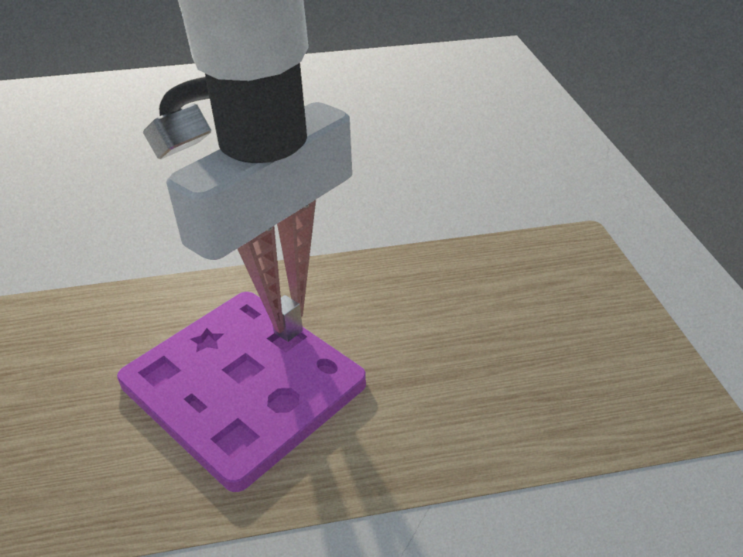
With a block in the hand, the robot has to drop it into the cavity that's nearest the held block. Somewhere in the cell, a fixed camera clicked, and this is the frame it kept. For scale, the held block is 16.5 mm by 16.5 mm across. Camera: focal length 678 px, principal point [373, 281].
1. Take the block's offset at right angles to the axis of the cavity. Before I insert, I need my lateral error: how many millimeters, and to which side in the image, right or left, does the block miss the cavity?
2 mm, right
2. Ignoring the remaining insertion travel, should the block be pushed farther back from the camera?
No.
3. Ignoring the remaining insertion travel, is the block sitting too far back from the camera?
Yes.
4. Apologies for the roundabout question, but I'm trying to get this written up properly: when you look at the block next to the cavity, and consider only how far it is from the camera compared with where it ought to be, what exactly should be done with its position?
Move it closer to the camera
